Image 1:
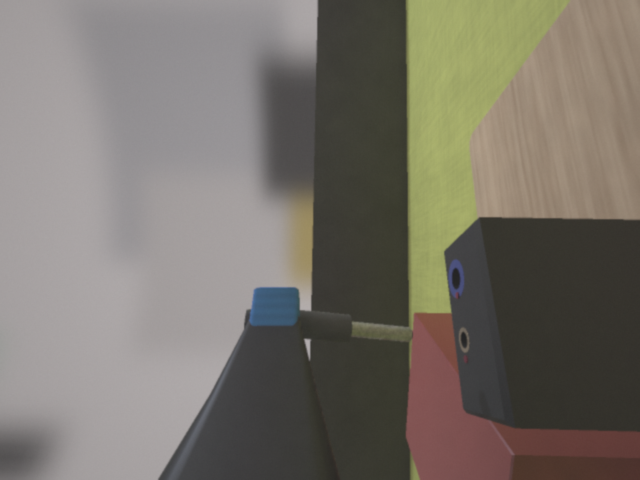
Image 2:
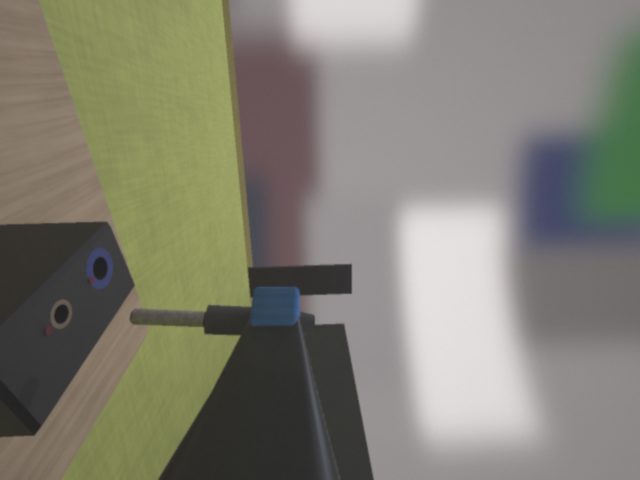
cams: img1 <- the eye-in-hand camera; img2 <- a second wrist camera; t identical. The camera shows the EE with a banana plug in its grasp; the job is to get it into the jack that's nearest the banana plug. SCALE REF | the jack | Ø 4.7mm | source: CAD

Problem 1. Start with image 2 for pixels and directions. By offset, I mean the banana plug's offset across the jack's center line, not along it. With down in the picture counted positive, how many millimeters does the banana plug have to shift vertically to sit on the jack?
-1.1 mm
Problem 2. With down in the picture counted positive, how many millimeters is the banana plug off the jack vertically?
1.1 mm
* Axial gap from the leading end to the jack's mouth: 1.57 cm
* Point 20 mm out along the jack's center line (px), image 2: x=145, y=311
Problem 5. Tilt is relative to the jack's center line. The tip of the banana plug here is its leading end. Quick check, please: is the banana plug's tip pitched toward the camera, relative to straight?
Yes
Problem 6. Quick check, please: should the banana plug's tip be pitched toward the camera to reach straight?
No
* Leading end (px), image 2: x=131, y=316
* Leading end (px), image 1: x=410, y=334
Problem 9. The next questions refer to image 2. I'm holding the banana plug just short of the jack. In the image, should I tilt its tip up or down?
Down
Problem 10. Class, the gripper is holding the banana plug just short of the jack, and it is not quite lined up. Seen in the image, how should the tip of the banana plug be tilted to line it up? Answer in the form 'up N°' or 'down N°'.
down 5°
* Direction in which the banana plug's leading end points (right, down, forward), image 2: [-0.98, -0.08, -0.16]
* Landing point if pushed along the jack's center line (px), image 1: x=467, y=336
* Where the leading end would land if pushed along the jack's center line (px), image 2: x=67, y=318
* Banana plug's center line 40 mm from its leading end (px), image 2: x=292, y=322
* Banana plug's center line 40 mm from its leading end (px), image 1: x=267, y=320
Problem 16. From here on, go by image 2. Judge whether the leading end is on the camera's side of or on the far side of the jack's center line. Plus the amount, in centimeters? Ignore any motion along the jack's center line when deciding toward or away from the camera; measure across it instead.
Far side, 0.23 cm
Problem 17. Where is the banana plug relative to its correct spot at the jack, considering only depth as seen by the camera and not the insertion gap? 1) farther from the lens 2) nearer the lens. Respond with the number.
1
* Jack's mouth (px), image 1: x=464, y=339
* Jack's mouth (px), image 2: x=61, y=314
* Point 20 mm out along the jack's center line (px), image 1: x=393, y=338
